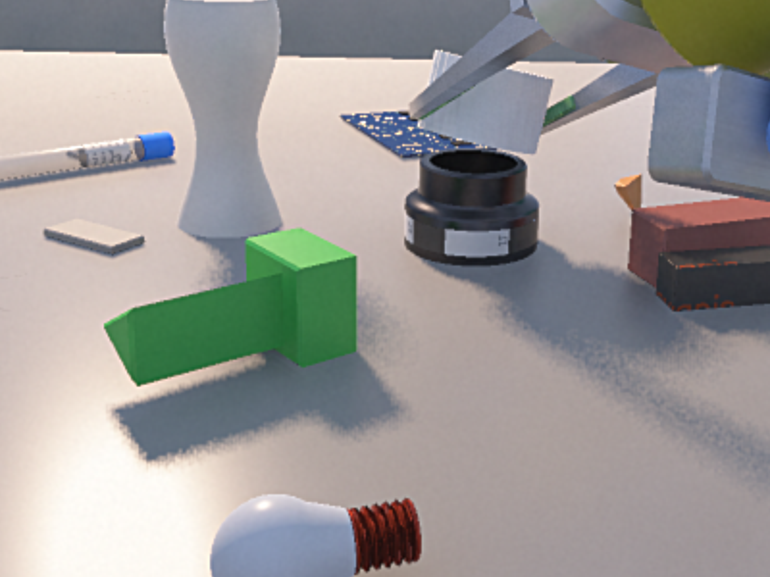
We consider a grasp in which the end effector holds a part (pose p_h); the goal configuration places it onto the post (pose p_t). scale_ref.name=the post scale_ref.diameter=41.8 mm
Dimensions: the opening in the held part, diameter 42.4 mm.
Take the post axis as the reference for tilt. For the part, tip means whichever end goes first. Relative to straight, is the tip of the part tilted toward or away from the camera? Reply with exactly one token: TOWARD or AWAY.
TOWARD
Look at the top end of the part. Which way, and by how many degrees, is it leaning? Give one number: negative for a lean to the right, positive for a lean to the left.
-11°
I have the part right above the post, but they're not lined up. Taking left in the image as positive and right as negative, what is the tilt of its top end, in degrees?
-11°
